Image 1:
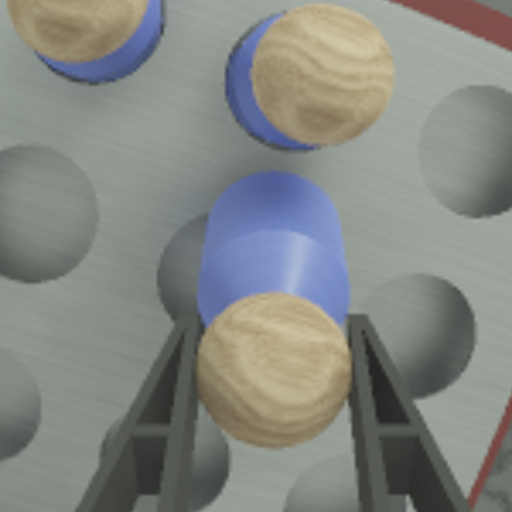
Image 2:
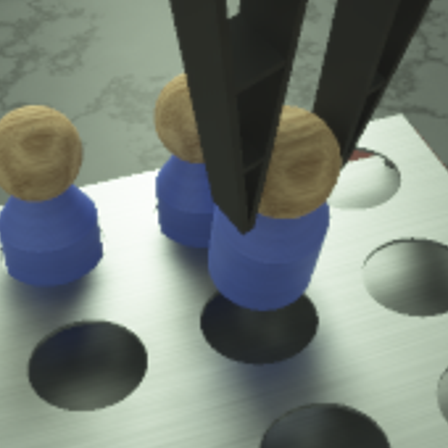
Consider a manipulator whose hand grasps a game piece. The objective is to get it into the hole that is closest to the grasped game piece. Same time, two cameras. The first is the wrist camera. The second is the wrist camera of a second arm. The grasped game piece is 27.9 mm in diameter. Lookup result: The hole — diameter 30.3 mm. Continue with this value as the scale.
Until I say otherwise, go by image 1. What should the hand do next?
Swing the game piece's tail end 6° right and 19° toward the top of the picture, pivoting on its leading end. Move the game piece 0.0095 m left and 0.0111 m toward the bottom of the picture. Then slide it straight in.
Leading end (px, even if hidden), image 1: [273, 232]
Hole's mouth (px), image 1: [227, 279]
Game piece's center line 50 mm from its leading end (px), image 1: [273, 376]
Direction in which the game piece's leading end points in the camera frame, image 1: [0.00, -0.48, 0.88]
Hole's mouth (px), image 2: [259, 319]
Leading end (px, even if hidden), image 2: [260, 262]
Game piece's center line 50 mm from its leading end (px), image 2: [285, 158]
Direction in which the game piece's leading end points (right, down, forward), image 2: [-0.06, 0.54, 0.84]
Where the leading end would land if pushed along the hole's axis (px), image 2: [260, 279]
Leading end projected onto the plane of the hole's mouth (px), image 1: [270, 228]
